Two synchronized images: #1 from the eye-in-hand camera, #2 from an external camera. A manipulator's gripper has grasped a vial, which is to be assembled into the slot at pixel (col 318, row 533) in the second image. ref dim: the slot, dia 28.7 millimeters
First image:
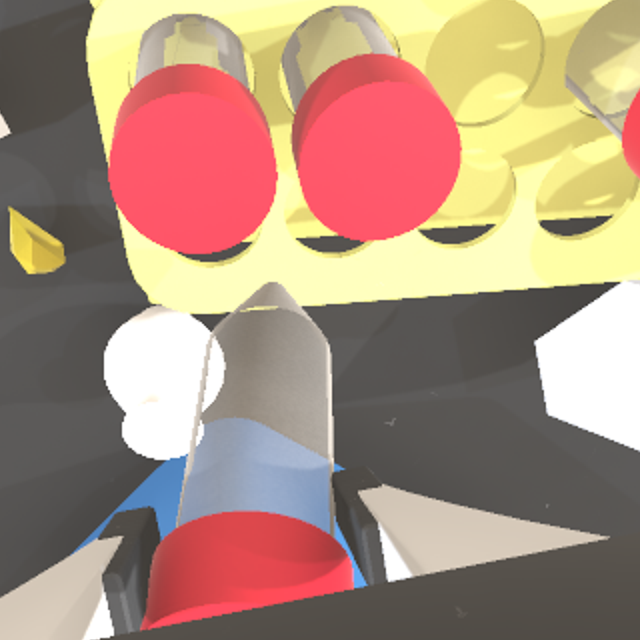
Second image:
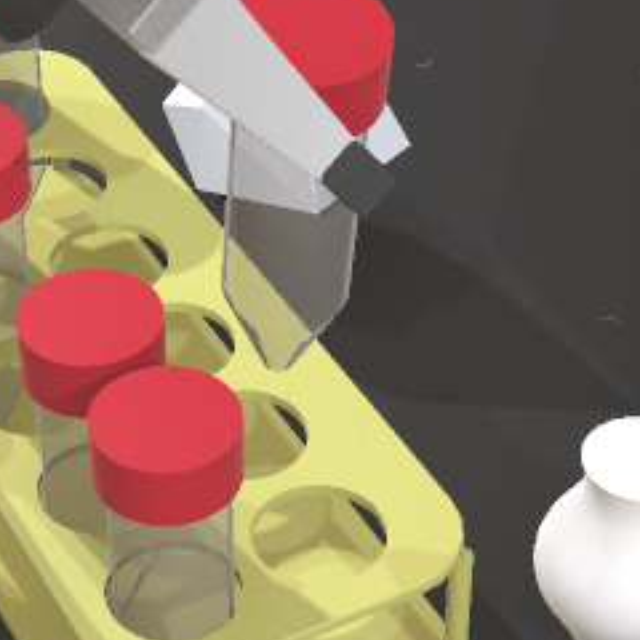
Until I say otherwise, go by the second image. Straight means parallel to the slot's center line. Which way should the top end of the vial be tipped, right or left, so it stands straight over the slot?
It should be tipped left.
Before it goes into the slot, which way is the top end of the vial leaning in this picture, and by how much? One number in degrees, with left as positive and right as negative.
-3.8°
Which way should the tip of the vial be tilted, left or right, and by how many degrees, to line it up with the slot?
Right, 3.8 degrees
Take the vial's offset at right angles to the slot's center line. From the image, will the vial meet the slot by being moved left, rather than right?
No
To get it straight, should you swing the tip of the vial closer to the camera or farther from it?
closer
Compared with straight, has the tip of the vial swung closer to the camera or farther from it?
farther
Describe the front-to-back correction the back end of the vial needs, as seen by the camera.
Leaning away from the camera
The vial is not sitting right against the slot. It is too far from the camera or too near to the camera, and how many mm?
Too far from the camera, by 11 mm.
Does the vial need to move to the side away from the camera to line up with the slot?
No
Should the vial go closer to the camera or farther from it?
Closer
